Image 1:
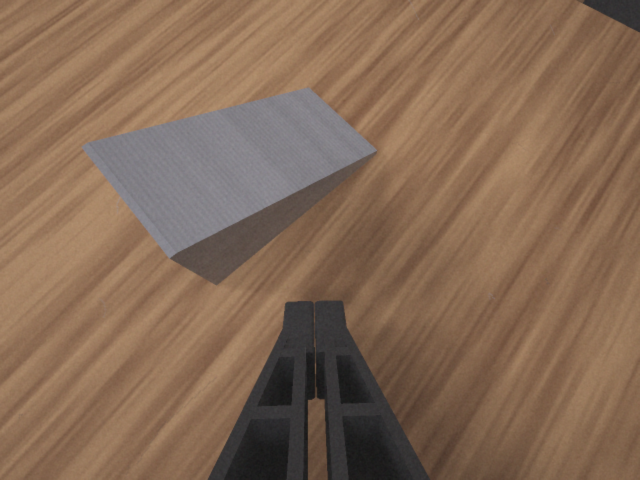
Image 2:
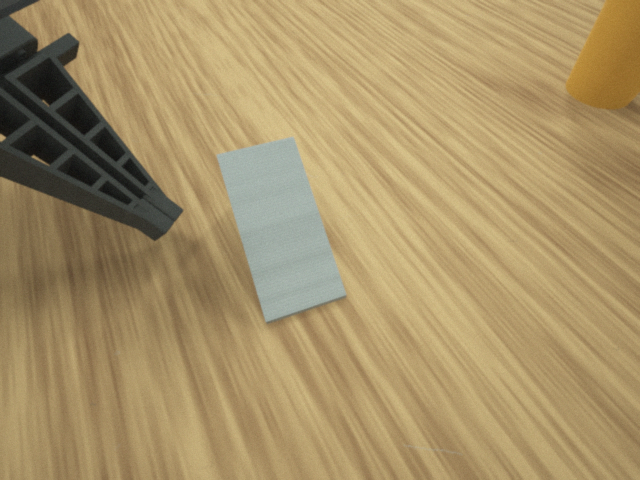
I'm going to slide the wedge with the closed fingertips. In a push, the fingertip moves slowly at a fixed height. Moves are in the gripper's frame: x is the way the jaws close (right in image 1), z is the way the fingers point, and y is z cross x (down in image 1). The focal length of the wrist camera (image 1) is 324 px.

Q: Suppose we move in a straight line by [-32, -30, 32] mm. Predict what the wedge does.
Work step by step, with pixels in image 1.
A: The push goes from [314, 324] to [214, 190].
In image 1, it goes mostly up.
The center of mass is at [236, 180].
The push's line passes left of the center of mass.
Pushing up, left of the center of mass, turns it clockwise.
Answer: It slides, and turns clockwise by about 30° (seen from above).

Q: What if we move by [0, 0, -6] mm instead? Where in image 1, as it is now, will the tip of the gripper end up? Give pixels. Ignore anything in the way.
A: [314, 338]
